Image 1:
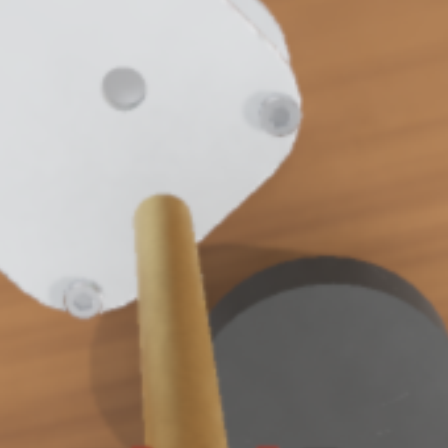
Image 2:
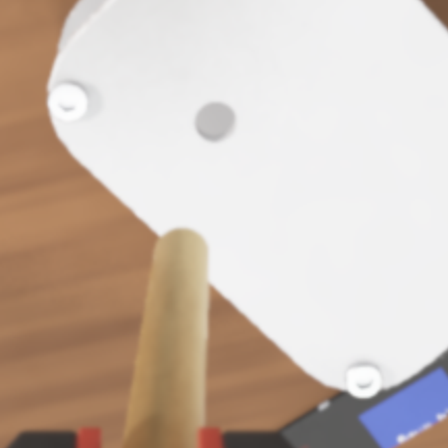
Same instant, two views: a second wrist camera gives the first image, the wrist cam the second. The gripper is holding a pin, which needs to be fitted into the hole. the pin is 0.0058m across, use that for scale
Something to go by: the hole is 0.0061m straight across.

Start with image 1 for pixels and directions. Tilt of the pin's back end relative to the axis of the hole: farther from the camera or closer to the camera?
Farther
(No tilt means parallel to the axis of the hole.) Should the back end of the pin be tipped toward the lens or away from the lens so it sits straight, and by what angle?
Toward the lens, 3°
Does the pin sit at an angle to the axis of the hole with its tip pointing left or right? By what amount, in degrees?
4 degrees left
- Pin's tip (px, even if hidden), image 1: (162,217)
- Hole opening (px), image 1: (123,89)
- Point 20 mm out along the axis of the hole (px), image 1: (114,136)
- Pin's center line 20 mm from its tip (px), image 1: (173,319)
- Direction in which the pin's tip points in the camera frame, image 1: [-0.06, -0.44, 0.90]
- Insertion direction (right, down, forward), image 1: [0.01, -0.38, 0.92]
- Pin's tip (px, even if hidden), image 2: (182,251)
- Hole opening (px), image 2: (215,122)
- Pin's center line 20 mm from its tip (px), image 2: (174,326)
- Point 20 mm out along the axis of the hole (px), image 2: (225,170)
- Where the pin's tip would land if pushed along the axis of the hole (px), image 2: (171,121)
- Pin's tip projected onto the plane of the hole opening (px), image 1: (170,90)
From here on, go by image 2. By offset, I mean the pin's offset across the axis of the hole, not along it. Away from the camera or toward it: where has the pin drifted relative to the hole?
Toward it
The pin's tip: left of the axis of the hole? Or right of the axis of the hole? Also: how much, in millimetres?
6.0 mm left
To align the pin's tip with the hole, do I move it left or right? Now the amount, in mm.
6.0 mm right
